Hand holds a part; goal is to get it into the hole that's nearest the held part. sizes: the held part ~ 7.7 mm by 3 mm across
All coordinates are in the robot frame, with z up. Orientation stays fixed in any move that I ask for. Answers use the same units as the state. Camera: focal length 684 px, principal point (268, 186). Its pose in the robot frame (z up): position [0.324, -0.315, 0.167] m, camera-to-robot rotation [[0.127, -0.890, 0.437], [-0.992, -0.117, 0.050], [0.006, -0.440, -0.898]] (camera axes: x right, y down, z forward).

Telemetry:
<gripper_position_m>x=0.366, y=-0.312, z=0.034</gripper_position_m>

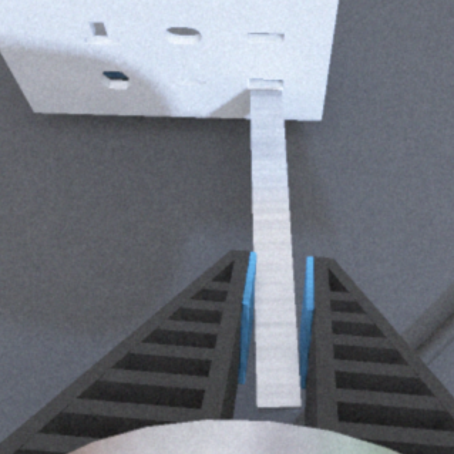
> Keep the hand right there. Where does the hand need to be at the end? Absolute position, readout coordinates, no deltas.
x=0.366, y=-0.312, z=0.034
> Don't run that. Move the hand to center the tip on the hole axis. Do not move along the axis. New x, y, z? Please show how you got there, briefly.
Now at x=0.366, y=-0.312, z=0.034
Move by x=0.000, y=0.000, z=0.002
x: 0.366 + 0.000 = 0.366
y: -0.312 + 0.000 = -0.312
z: 0.034 + 0.002 = 0.036
Answer: x=0.366, y=-0.312, z=0.036
